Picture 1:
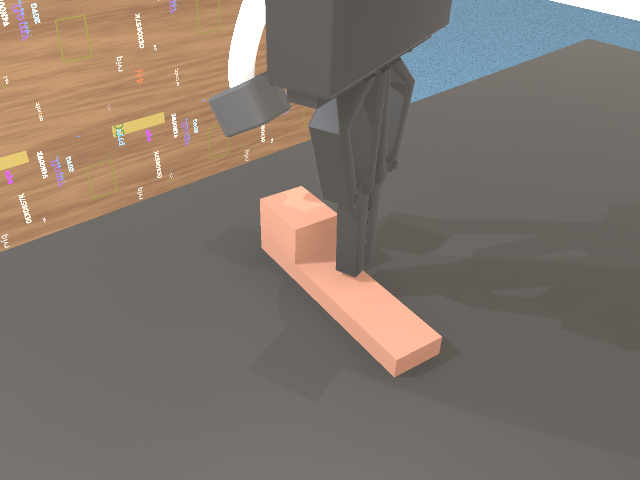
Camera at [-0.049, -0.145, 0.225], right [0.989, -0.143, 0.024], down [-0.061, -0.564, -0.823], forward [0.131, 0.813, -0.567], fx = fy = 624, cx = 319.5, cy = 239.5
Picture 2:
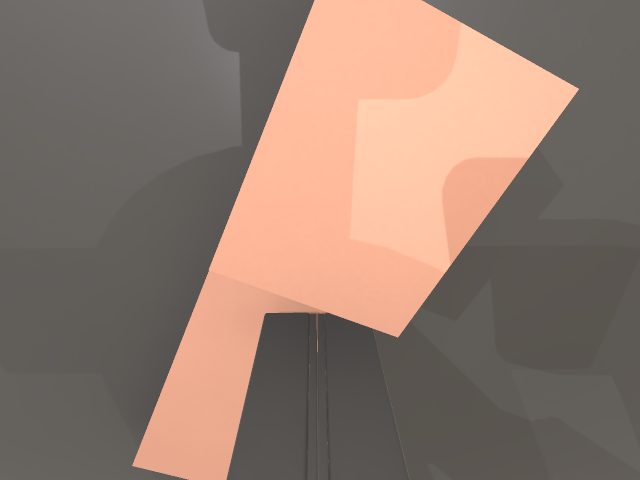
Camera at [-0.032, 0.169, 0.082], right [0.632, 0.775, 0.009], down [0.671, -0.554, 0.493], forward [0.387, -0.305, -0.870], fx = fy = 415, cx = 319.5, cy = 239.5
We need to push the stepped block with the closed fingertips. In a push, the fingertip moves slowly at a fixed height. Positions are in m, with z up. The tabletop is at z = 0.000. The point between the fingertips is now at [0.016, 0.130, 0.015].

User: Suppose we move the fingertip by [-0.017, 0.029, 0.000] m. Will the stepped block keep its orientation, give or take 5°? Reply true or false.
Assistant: false

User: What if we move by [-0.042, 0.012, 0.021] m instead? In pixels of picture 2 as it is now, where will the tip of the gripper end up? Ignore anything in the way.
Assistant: [177, 209]
